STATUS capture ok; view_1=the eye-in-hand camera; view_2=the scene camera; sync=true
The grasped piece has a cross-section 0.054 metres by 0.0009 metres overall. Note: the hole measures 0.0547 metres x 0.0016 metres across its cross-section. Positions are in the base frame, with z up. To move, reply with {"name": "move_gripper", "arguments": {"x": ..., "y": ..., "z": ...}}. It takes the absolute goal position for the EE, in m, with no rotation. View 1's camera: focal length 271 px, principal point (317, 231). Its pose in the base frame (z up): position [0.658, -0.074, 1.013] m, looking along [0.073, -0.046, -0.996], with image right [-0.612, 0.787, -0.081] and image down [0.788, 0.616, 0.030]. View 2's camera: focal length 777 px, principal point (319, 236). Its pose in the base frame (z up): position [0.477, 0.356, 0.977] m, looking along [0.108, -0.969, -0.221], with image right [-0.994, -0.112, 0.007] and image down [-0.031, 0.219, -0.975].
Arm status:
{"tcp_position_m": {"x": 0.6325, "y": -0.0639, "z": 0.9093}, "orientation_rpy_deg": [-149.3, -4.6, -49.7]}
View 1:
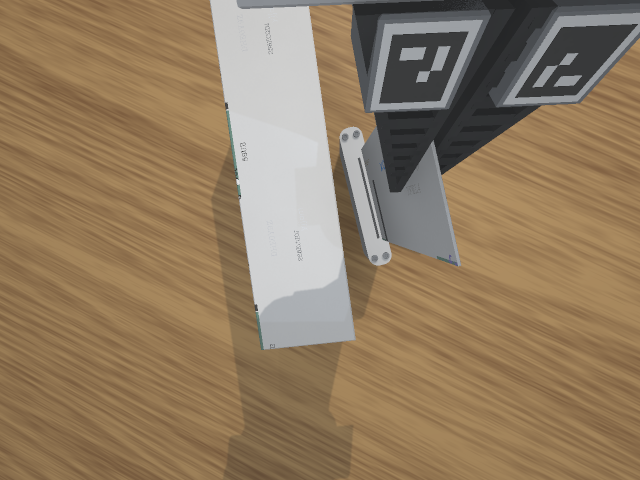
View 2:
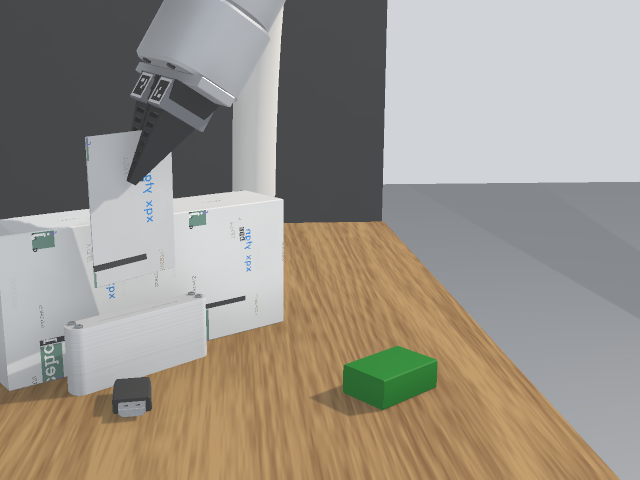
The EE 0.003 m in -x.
{"name": "move_gripper", "arguments": {"x": 0.6295, "y": -0.0639, "z": 0.9093}}
